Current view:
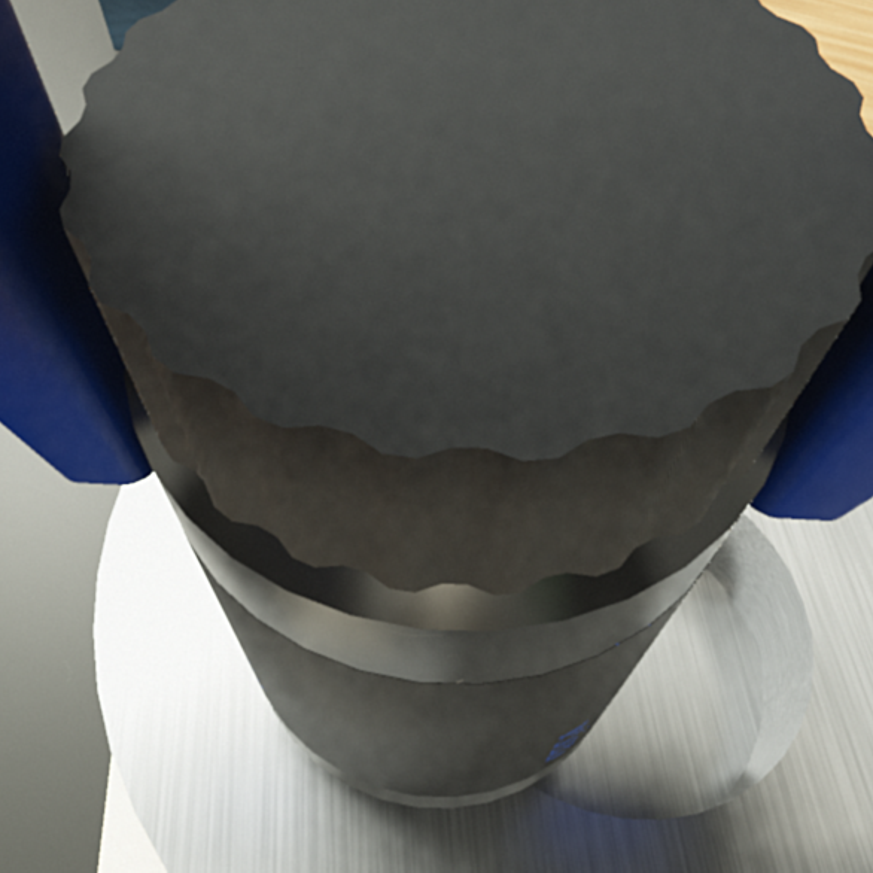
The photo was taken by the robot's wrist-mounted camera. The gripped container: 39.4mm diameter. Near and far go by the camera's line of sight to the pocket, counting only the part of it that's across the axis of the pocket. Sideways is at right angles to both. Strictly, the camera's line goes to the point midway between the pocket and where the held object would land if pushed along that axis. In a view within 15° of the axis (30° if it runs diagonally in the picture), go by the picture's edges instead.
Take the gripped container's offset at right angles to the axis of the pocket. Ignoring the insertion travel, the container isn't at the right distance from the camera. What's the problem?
It's too close to the camera.
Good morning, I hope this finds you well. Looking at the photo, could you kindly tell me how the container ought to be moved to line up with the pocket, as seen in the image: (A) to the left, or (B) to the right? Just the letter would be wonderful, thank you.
B
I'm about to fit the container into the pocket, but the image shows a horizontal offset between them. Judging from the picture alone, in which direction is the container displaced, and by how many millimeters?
Left, 18.6 mm.
